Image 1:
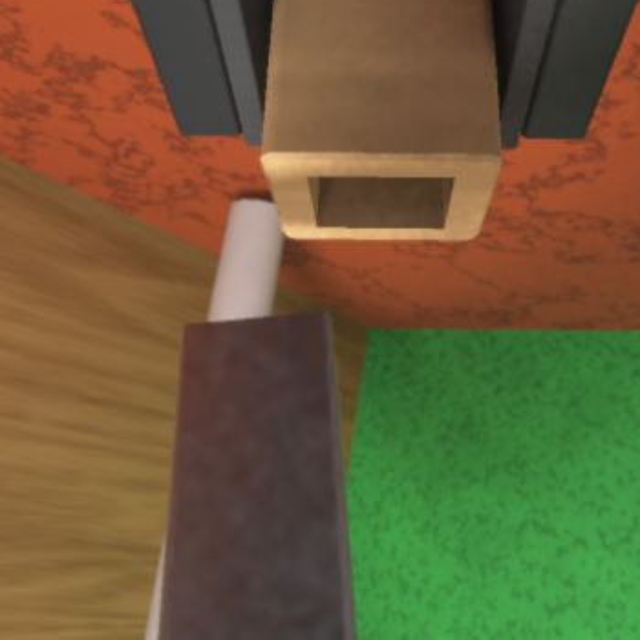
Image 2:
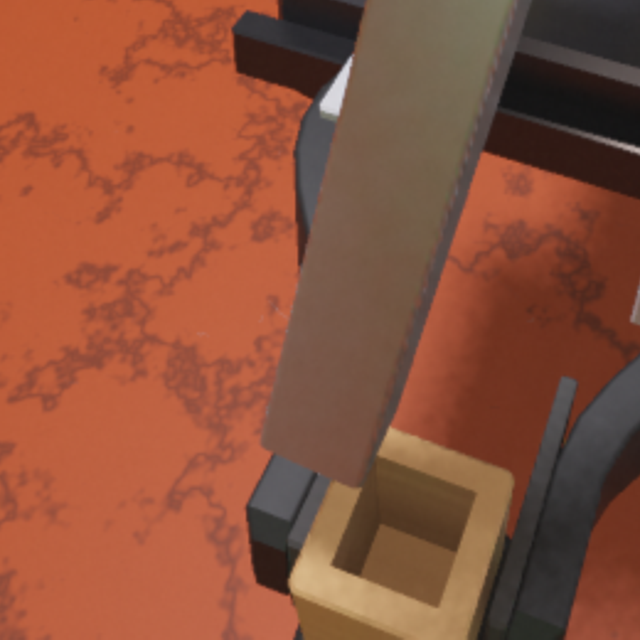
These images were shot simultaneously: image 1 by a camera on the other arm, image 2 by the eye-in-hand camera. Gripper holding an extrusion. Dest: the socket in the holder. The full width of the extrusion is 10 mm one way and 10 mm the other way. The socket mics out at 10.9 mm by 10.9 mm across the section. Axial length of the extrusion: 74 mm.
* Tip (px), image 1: (264, 356)
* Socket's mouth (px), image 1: (380, 204)
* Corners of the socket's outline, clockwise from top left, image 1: (306, 176), (455, 177), (444, 229), (317, 227)
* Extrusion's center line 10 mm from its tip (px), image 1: (265, 500)
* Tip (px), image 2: (330, 424)
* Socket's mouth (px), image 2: (405, 528)
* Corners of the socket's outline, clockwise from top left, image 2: (375, 454), (477, 492), (438, 608), (330, 565)
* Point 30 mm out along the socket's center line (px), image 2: (402, 393)
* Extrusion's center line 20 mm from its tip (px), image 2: (375, 267)
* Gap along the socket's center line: 13 mm
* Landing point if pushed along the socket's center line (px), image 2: (337, 476)
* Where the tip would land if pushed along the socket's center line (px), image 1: (275, 193)

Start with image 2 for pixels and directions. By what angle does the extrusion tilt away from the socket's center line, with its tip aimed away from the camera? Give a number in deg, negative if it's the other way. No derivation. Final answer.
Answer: -14

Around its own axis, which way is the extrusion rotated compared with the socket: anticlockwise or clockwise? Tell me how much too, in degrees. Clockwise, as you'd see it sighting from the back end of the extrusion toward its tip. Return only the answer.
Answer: 0°

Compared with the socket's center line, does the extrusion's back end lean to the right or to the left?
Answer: Right

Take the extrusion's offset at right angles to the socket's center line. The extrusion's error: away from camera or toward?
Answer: Away from the camera.

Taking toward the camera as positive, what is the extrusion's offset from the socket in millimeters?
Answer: -6 mm

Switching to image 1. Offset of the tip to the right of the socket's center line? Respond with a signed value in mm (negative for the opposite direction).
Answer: -8
